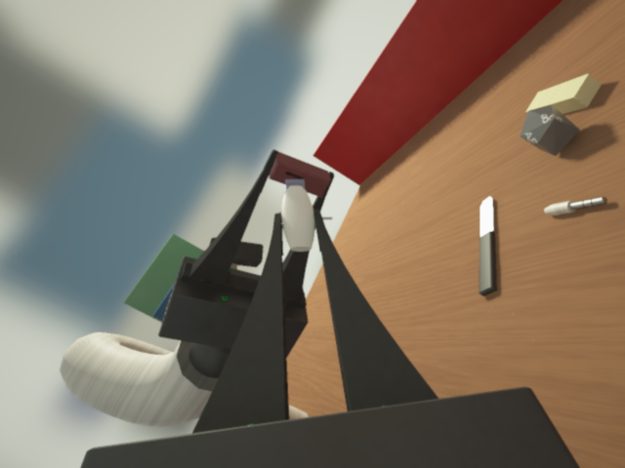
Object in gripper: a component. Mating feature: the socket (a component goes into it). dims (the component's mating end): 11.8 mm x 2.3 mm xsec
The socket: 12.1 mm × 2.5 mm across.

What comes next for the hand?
Roll the component 22 degrees clockwise, as seen from its tail end. Then push it straight in.

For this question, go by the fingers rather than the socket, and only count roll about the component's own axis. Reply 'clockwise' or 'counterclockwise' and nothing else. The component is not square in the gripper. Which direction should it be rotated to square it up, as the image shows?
counterclockwise

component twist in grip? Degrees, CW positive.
+7°

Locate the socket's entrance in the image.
(294, 175)

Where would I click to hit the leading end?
(294, 180)

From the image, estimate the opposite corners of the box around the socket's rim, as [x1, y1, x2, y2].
[285, 171, 302, 180]

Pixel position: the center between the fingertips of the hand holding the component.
(297, 213)

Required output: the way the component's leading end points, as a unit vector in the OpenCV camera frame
[-0.11, -0.61, 0.79]

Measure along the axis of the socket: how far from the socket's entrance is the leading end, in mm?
6.9 mm

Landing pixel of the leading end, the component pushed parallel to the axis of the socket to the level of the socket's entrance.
(294, 175)
